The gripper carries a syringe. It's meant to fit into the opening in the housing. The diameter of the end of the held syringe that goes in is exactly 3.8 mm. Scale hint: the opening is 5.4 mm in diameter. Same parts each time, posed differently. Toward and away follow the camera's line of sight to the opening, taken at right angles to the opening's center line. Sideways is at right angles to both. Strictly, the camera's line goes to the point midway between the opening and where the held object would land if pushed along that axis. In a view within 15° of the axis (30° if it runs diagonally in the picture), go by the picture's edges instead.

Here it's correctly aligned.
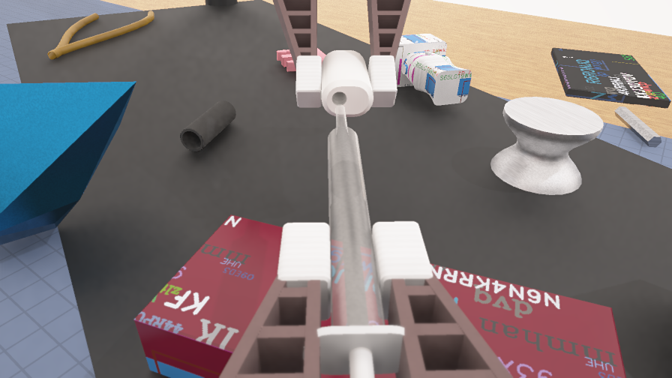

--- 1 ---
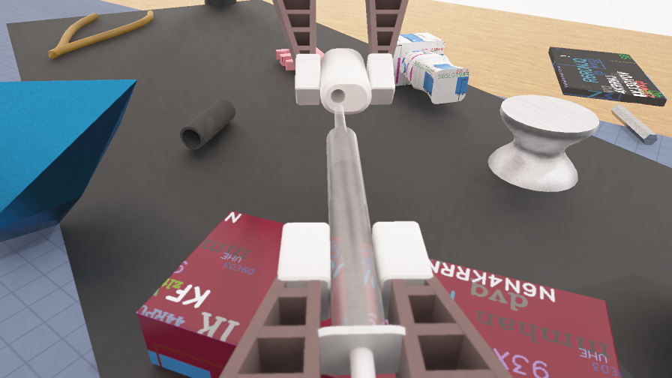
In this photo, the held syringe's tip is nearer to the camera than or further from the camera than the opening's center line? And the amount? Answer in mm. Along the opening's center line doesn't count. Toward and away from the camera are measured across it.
0.1 mm nearer
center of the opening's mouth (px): [338, 96]
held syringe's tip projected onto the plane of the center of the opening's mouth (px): [337, 96]
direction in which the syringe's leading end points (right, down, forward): [-0.03, -0.54, 0.84]
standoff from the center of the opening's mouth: 11.7 mm

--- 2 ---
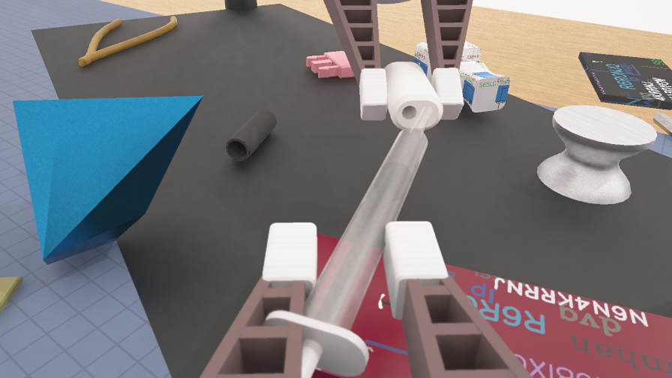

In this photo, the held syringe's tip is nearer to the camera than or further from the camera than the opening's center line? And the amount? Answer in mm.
2.9 mm nearer
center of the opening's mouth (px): [409, 112]
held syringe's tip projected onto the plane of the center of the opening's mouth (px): [422, 98]
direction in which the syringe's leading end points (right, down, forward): [0.34, -0.52, 0.78]
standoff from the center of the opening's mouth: 10.2 mm

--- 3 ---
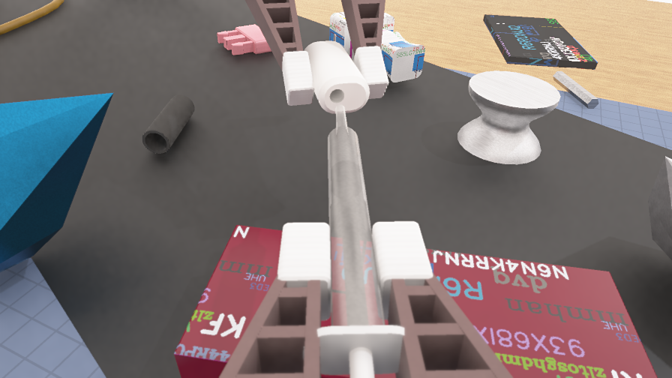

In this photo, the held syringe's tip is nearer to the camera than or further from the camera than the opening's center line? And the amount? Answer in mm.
0.8 mm further
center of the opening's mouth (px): [337, 96]
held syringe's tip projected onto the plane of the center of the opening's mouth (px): [335, 99]
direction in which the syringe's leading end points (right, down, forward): [-0.02, -0.54, 0.84]
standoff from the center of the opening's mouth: 7.5 mm

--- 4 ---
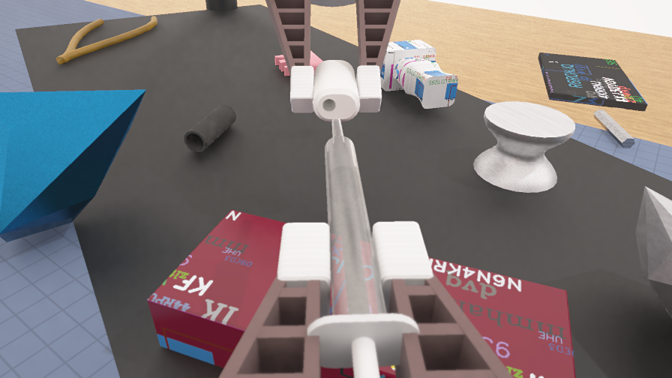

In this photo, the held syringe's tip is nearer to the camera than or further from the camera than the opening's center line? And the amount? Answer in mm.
4.2 mm nearer
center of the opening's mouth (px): [329, 105]
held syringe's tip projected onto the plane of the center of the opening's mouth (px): [334, 95]
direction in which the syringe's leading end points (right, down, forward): [-0.04, -0.48, 0.88]
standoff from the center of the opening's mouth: 25.4 mm
